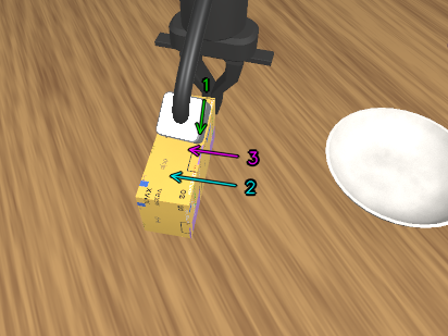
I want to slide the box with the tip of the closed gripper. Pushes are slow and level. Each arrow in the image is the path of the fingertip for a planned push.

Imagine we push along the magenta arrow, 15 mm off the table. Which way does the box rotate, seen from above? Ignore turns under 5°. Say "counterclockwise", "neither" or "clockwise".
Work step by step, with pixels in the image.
The push goes from (237, 156) to (189, 149).
In the image, it goes mostly left.
The center of mass is at (181, 162). Projected to the push's height, it's at (181, 170).
The push's line passes above the center of mass.
Pushing left, above the center of mass, turns it counterclockwise.
Answer: counterclockwise
